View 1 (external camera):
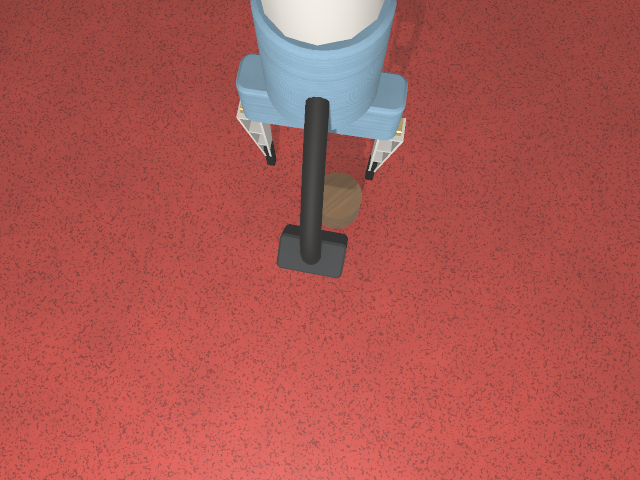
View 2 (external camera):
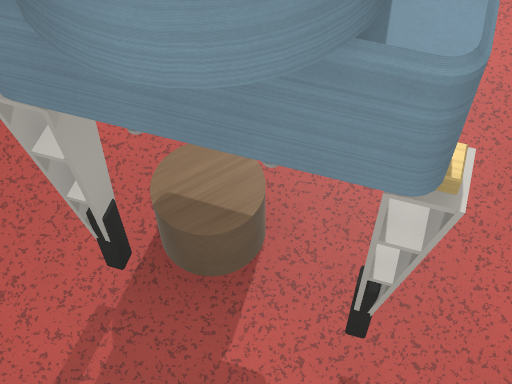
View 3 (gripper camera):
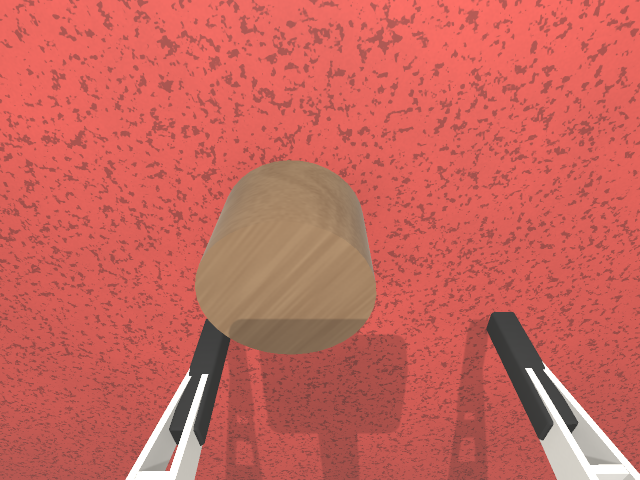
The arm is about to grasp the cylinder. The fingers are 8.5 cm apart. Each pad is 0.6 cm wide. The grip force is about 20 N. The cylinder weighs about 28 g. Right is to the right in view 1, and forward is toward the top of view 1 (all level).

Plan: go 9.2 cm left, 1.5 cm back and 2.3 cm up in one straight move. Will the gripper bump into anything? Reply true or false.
true
